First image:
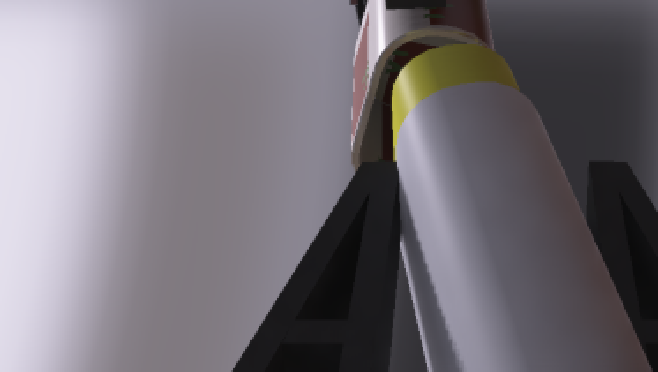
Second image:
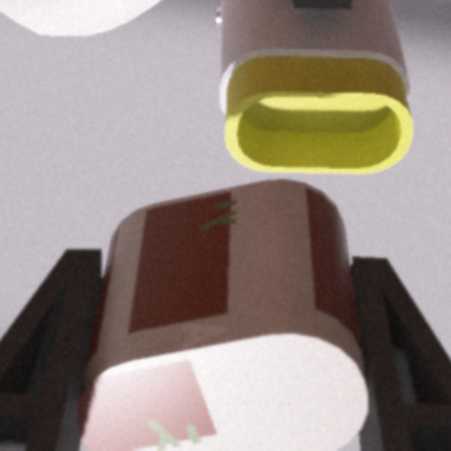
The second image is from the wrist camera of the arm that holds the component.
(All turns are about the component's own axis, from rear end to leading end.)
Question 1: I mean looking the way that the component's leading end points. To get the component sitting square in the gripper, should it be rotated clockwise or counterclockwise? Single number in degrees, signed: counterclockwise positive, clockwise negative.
-16
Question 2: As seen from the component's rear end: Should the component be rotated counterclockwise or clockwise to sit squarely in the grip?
Clockwise
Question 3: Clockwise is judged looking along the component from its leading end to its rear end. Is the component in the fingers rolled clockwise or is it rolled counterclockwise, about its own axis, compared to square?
Clockwise
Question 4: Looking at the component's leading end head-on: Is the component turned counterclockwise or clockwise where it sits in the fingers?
Clockwise
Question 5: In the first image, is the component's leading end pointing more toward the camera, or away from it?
Toward
